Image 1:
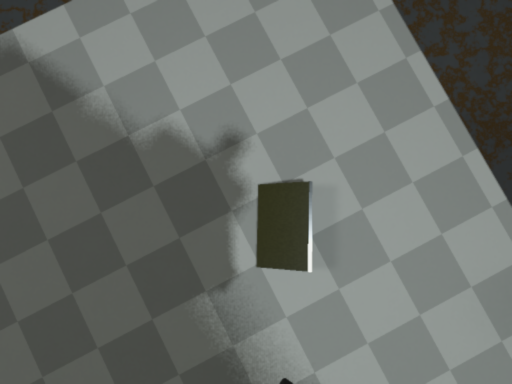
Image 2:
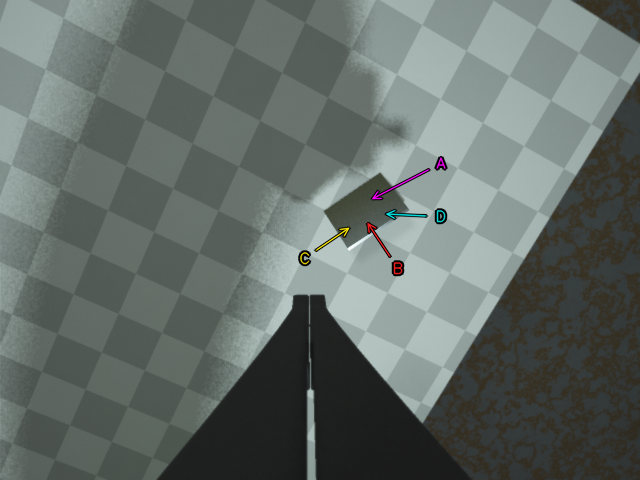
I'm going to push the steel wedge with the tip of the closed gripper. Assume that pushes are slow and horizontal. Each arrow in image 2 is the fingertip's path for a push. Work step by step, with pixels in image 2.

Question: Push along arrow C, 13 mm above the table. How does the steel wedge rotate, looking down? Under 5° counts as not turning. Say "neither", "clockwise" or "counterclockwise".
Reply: Center of mass: [367, 214]
Path: [316, 250] to [348, 228]
The line of the push goes through the center of mass.
That leaves almost no lever to turn it.
Answer: neither
